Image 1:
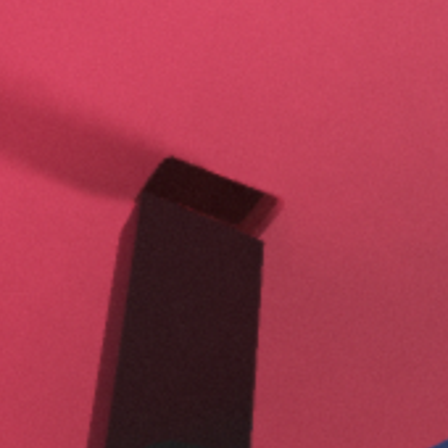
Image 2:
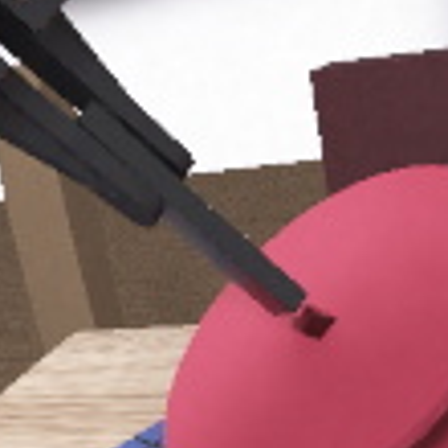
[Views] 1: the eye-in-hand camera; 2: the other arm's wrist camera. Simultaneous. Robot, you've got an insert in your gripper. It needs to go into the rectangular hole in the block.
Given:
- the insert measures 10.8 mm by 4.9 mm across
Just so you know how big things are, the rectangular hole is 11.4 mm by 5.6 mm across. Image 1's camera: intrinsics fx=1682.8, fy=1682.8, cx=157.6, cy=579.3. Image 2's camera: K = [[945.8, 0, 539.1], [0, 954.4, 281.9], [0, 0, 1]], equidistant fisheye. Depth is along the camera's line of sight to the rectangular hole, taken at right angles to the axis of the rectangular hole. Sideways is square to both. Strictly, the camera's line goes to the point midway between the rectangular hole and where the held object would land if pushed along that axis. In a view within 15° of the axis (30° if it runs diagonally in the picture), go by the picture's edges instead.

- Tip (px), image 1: (192, 236)
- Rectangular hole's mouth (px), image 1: (208, 205)
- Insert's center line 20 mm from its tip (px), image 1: (173, 406)
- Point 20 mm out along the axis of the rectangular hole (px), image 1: (256, 384)
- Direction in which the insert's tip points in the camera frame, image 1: [0.08, -0.75, 0.66]
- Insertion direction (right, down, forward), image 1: [-0.17, -0.81, 0.57]
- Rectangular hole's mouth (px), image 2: (312, 322)
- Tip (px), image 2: (291, 305)
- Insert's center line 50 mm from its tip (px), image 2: (95, 131)
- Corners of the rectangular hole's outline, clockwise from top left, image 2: (307, 305), (337, 317), (319, 340), (289, 326)
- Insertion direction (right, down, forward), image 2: [0.46, 0.64, 0.62]
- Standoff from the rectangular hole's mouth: 4.6 mm
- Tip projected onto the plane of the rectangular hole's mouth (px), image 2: (305, 320)
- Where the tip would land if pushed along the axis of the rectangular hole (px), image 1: (182, 197)
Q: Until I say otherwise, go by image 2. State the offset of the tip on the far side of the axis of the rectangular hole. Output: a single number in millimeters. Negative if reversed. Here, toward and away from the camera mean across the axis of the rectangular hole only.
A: 2.4
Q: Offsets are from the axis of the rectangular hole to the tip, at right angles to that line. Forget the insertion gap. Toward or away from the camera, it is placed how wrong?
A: Too far away from the camera
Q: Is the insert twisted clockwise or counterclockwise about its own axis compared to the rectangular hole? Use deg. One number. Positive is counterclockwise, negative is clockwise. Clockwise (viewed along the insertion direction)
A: 8
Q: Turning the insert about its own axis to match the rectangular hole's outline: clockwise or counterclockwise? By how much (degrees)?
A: Clockwise, 8°
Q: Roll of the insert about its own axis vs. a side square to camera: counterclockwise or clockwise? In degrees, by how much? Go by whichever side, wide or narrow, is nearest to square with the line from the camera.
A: Can't tell exactly from this view: somewhere between 12° counterclockwise and 45° counterclockwise. I'd look again from closer, or from another side.
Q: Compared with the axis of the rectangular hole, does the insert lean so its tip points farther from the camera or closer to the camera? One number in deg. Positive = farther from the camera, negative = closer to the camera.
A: -14
